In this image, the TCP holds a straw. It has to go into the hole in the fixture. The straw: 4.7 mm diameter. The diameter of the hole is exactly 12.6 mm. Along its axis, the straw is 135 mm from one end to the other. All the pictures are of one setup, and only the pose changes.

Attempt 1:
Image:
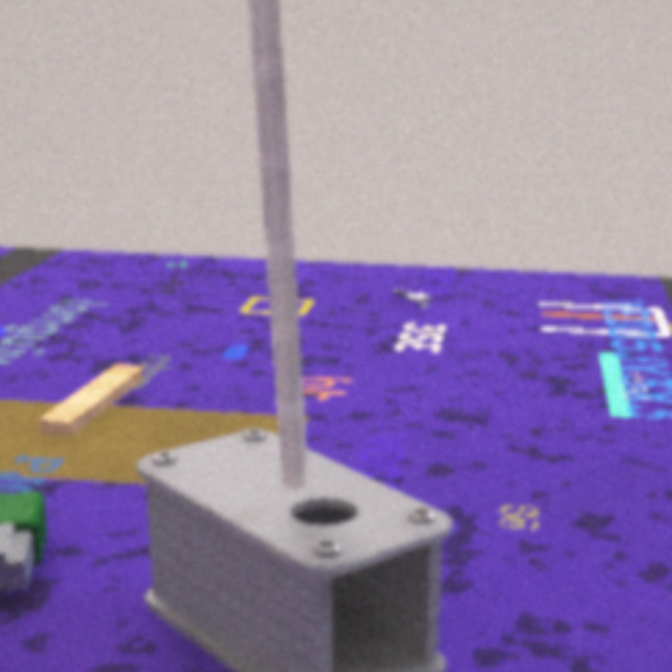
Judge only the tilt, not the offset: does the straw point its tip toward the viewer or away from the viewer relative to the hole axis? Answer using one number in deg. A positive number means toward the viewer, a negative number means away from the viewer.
-5

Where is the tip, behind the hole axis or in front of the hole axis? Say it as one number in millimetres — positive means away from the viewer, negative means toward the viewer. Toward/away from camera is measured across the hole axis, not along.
1.1
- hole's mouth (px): (324, 511)

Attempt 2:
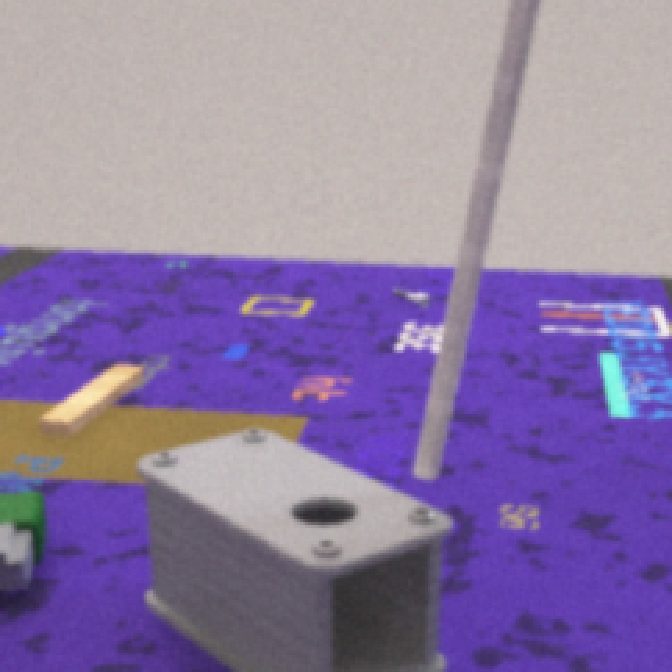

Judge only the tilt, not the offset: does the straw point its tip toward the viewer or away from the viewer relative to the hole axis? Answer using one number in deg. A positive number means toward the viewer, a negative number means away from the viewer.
-5

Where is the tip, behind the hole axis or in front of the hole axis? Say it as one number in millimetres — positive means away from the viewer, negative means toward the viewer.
9.5
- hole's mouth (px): (324, 511)

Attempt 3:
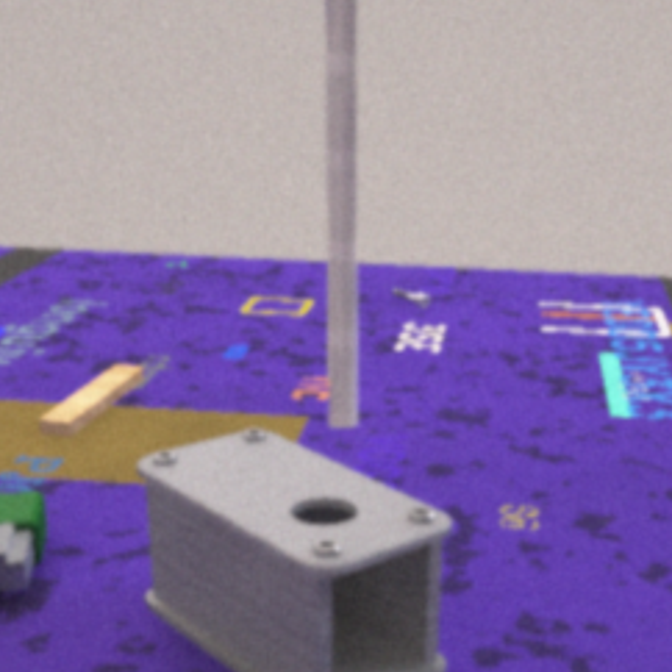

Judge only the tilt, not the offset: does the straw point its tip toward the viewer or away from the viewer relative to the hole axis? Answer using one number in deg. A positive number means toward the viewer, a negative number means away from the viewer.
4

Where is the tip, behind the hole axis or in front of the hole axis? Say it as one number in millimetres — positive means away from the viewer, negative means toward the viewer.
-7.8
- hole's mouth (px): (324, 511)

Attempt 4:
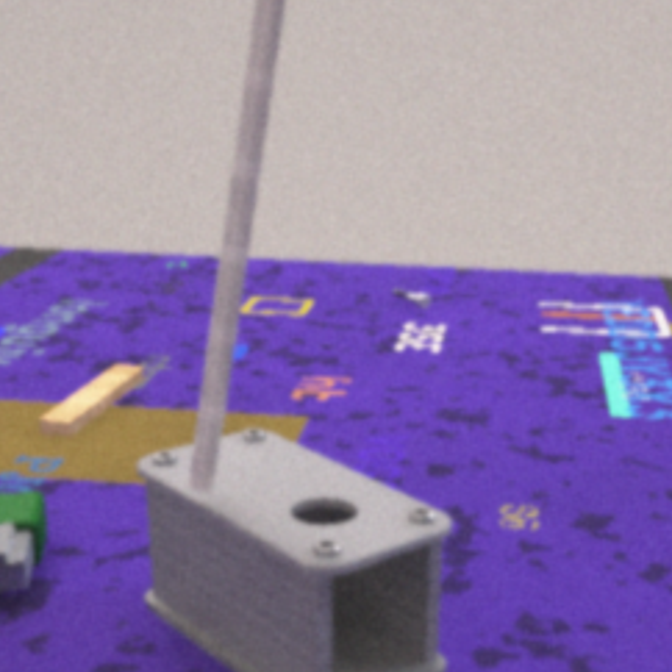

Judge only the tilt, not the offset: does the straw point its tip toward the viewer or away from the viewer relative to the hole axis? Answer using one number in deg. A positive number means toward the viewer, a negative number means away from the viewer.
1

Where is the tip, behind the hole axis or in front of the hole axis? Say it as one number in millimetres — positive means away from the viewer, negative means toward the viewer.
5.8
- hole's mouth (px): (324, 511)

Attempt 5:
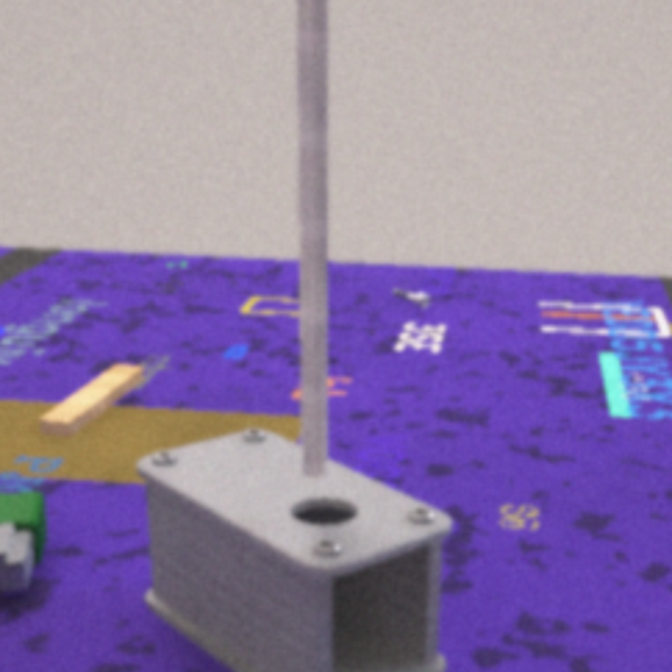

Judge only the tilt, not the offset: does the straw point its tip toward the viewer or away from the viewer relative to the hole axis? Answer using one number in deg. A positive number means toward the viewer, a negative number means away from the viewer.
0

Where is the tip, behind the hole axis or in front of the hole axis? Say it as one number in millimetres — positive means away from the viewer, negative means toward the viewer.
-1.3
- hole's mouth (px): (324, 511)

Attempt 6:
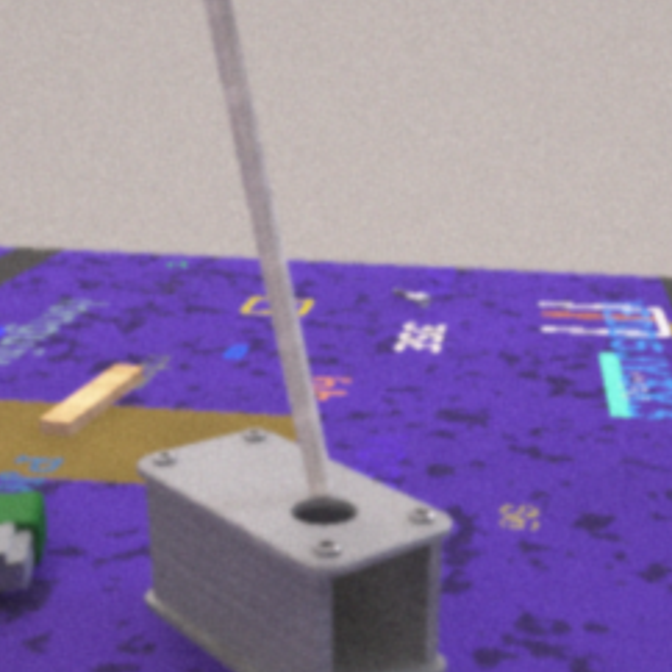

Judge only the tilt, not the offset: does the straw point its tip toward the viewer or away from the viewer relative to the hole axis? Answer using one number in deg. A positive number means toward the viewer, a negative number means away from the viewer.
9

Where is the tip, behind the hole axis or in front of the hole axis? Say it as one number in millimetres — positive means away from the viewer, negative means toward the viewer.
7.3
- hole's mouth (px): (324, 511)

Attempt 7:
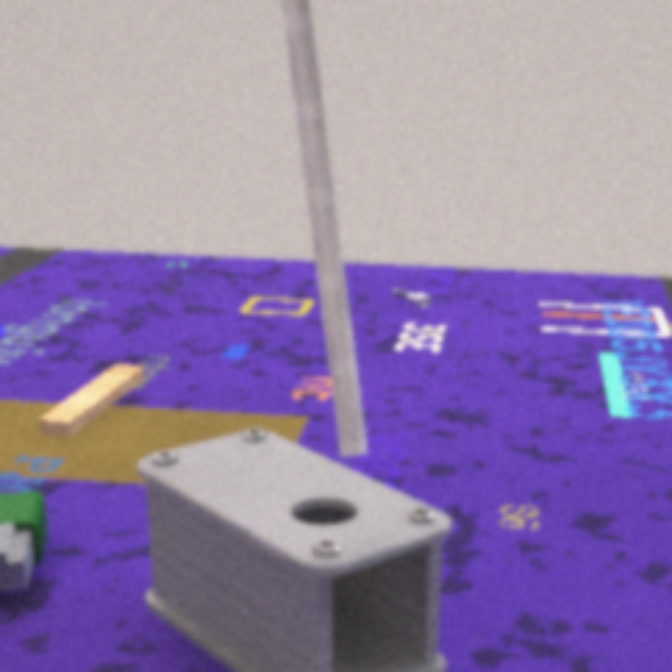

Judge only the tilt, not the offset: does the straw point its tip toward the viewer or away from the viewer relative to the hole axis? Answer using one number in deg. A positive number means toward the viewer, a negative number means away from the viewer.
16

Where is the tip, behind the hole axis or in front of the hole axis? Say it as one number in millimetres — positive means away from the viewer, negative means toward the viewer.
-6.1
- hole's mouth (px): (324, 511)

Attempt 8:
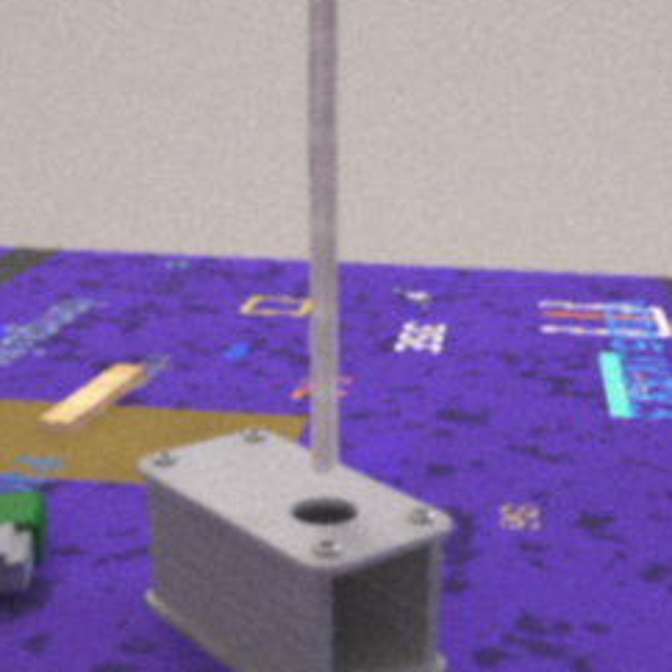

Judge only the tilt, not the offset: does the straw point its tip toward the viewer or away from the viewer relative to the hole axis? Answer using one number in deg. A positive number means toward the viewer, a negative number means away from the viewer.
0

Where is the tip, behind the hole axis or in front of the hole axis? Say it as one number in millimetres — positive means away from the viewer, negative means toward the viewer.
0.0
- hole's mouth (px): (324, 511)
